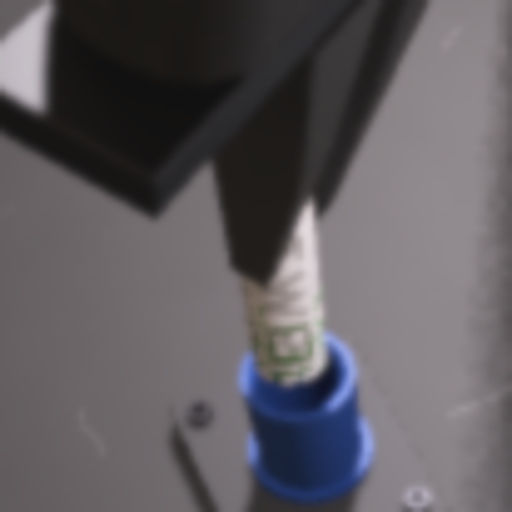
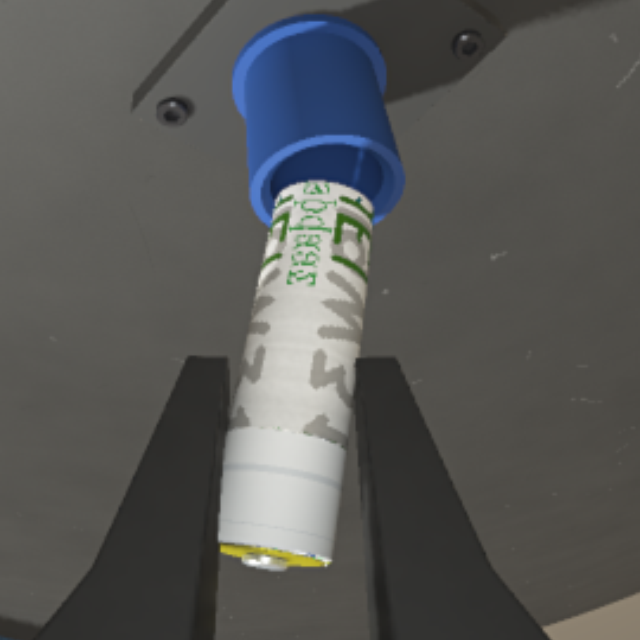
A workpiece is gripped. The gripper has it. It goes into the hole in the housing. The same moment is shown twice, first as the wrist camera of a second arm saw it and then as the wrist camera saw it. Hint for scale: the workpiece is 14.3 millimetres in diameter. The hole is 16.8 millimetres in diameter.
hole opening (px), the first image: (297,373)
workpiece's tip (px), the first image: (290,362)
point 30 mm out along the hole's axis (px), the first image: (277,264)
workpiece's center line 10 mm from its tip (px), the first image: (284,318)
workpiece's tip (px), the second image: (325,208)
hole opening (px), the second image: (328,191)
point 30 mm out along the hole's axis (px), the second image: (360,371)
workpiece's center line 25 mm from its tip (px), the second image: (299,366)
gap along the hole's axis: 2 mm
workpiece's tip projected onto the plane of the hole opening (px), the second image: (323,199)
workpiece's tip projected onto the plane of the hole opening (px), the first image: (291,368)

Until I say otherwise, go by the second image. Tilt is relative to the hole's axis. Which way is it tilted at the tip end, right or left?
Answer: right

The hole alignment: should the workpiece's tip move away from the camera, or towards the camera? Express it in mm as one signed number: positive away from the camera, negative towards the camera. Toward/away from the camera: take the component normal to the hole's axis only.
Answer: -2

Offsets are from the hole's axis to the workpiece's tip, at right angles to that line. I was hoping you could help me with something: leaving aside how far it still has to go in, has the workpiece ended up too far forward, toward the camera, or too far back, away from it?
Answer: back

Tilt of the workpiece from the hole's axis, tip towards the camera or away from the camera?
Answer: towards

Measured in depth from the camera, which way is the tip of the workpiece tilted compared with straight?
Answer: Toward the camera

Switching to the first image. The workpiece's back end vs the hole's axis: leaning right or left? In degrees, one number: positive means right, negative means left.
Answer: 3

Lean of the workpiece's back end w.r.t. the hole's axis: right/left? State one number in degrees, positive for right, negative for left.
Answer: 3

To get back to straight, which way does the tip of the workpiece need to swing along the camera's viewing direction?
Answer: Away from the camera
